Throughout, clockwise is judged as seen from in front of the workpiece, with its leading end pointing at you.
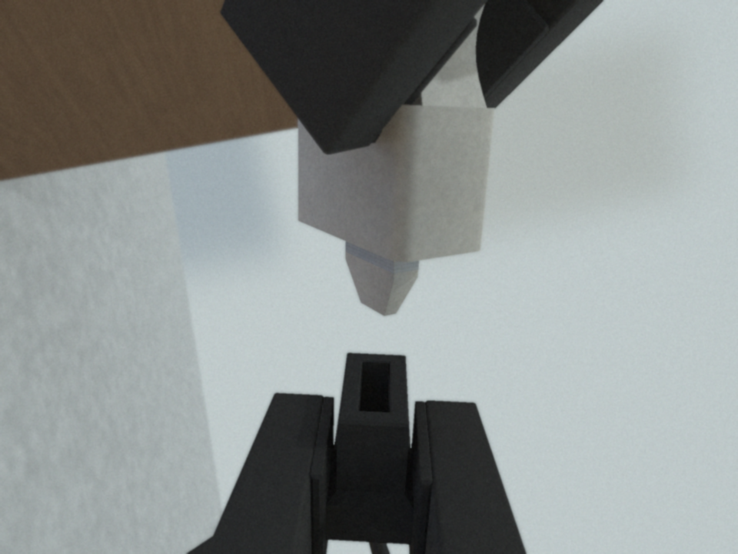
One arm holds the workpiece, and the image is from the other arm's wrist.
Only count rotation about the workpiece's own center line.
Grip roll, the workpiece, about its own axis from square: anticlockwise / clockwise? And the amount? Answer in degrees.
19.8 degrees anticlockwise
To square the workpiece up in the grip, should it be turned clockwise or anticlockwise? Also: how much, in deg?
19.8 degrees clockwise
